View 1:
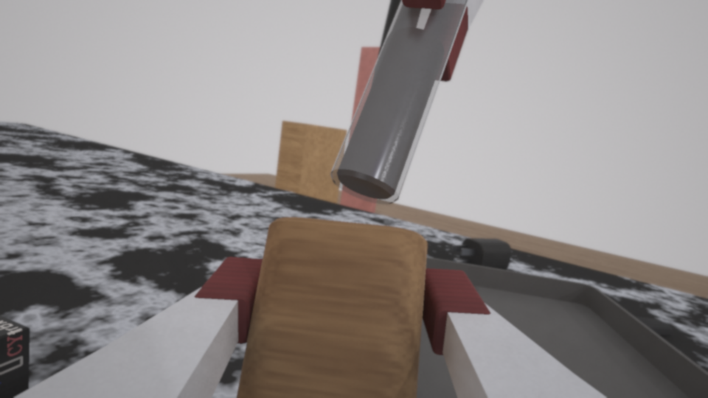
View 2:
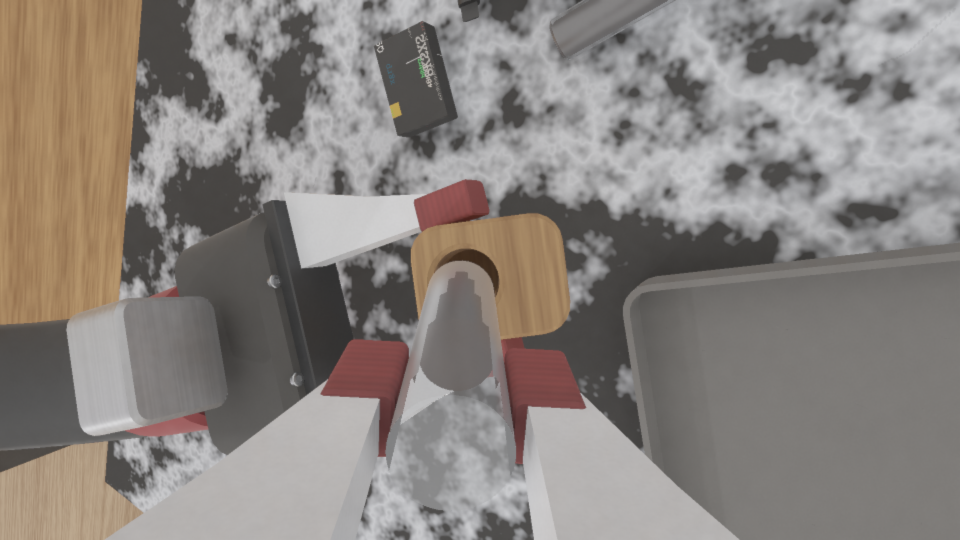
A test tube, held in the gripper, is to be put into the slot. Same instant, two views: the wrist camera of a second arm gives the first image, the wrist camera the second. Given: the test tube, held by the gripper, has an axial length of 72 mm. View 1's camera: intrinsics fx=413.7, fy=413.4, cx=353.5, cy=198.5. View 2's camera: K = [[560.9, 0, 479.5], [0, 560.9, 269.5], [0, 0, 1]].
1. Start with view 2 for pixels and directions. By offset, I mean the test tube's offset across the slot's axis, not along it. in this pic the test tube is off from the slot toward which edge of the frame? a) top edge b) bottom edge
b
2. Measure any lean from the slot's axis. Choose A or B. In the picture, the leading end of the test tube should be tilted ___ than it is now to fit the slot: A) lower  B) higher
A
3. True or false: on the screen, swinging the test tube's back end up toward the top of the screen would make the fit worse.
False
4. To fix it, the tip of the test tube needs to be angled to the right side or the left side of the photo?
It needs to be angled to the right side.
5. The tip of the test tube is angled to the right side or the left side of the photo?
It is angled to the left side.
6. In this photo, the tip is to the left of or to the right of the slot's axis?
Left
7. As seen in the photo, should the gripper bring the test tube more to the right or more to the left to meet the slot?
It should bring it more to the right.
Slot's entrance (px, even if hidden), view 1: (349, 236)
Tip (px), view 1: (362, 190)
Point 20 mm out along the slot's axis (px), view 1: (359, 153)
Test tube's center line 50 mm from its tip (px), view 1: (428, 17)
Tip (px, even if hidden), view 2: (460, 291)
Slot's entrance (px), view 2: (465, 281)
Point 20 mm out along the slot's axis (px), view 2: (461, 285)
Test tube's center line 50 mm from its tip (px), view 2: (455, 379)
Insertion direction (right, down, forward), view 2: [0.03, -0.02, 1.00]
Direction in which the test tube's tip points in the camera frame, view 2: [-0.02, -0.25, 0.97]
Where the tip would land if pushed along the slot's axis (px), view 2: (463, 289)
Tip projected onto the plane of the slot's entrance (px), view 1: (357, 236)
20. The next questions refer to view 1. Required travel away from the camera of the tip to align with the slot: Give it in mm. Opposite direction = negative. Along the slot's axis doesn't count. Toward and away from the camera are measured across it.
+1.1
